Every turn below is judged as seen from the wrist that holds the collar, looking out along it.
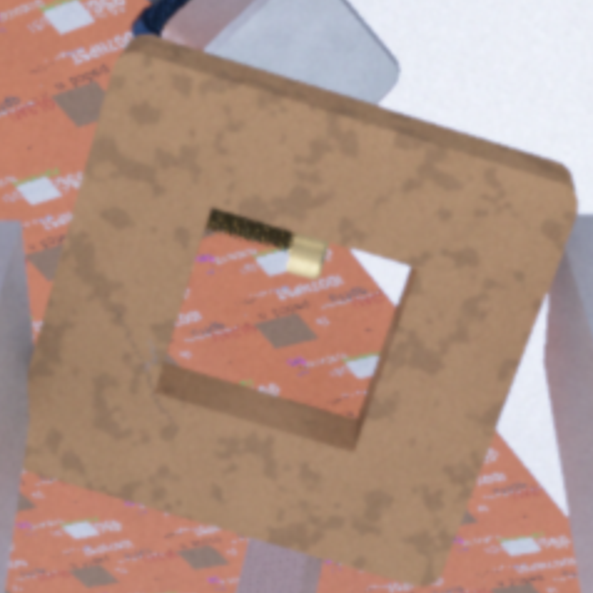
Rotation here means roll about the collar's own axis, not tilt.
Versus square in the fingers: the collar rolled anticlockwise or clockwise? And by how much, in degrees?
Clockwise, 17 degrees
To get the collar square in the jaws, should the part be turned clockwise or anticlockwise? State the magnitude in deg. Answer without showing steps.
Anticlockwise, 17 degrees
